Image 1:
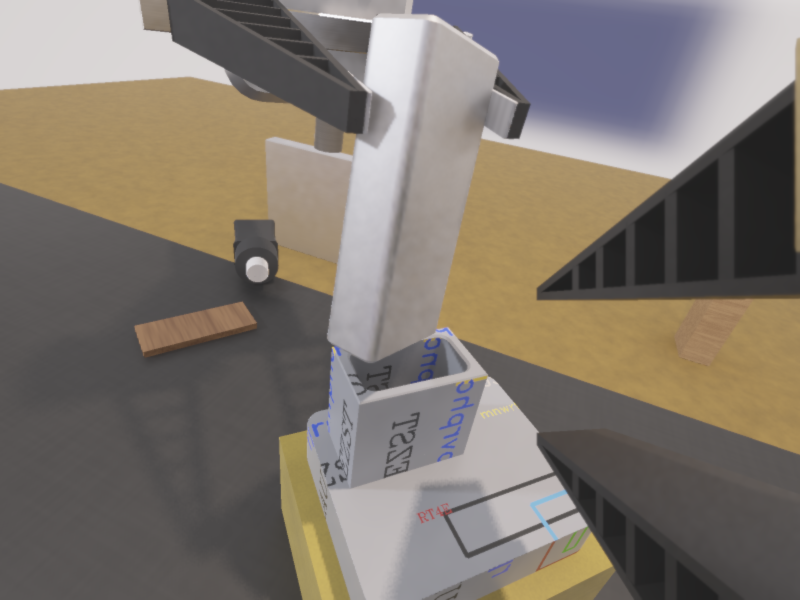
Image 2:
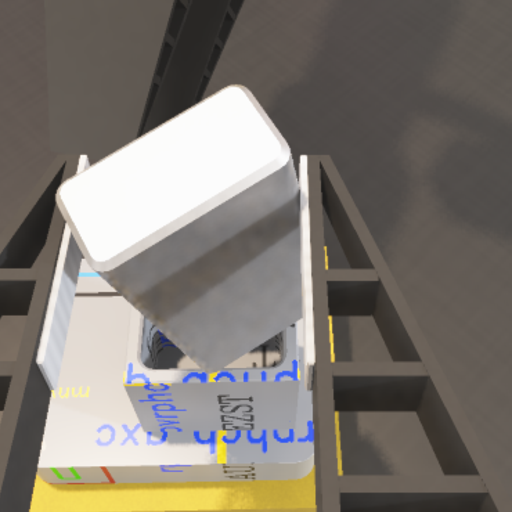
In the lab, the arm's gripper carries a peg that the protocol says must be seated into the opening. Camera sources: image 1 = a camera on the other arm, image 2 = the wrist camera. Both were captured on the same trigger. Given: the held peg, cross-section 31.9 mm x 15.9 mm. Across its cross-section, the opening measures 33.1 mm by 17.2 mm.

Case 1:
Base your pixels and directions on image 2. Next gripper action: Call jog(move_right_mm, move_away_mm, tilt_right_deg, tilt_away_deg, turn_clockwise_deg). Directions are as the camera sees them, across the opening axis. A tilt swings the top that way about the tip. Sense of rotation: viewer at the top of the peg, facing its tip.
jog(-9.5, 0.4, 9, 9, 29)
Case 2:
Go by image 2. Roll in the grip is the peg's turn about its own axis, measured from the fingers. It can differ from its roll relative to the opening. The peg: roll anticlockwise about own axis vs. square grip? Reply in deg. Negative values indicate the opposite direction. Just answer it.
31
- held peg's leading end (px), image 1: (384, 337)
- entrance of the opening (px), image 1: (409, 360)
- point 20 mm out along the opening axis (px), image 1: (419, 303)
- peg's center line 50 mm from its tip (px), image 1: (421, 145)
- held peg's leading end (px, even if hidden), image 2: (252, 310)
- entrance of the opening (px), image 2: (212, 332)
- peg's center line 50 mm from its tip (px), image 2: (204, 228)
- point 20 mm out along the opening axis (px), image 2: (207, 293)
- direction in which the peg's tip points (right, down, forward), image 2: [0.14, 0.42, 0.90]
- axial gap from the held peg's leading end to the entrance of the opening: 10.4 mm
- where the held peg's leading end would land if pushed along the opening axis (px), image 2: (252, 329)
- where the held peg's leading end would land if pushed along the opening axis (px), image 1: (380, 366)
